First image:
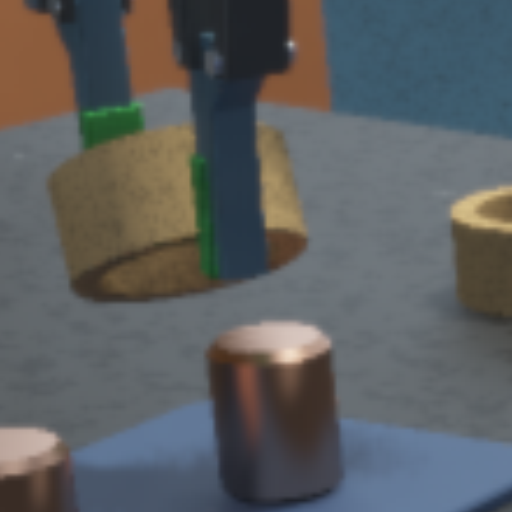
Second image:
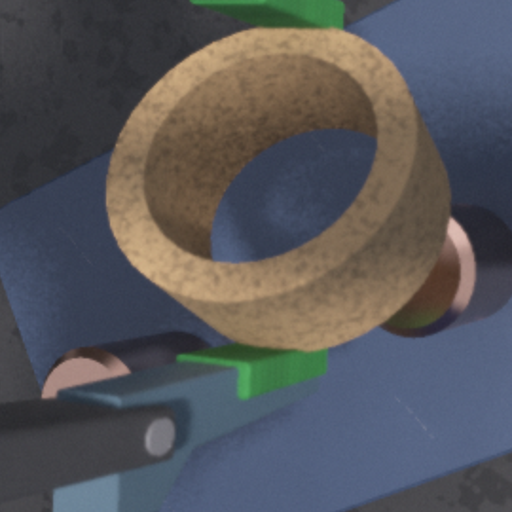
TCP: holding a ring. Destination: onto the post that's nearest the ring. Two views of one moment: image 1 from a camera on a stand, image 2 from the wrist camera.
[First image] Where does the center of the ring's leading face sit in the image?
(190, 267)
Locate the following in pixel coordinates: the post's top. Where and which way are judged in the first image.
(267, 337)
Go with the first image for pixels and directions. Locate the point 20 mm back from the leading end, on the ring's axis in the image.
(168, 169)
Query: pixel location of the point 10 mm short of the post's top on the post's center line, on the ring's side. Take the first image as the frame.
(261, 288)
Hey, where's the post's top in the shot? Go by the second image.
(406, 270)
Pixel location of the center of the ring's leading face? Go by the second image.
(313, 219)
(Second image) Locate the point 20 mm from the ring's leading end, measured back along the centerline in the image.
(264, 158)
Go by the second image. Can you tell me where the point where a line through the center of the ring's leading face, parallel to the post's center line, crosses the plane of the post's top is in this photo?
(353, 219)
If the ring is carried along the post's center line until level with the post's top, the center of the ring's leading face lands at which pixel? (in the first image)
(199, 338)
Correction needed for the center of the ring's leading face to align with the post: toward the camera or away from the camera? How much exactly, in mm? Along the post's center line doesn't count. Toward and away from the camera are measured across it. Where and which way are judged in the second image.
Toward, 10.0 mm
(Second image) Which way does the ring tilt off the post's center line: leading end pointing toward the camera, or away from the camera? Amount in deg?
Away, 8 degrees
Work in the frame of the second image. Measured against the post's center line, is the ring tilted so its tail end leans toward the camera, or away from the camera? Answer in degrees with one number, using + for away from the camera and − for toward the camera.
-8
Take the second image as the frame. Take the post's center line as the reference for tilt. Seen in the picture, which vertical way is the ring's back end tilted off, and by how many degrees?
Up, 27°
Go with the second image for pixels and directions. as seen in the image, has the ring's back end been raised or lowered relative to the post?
it's been raised.
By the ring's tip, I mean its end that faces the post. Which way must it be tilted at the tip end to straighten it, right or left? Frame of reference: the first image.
left
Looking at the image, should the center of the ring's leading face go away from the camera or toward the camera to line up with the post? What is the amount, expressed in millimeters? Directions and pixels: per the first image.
Toward, 3.7 mm
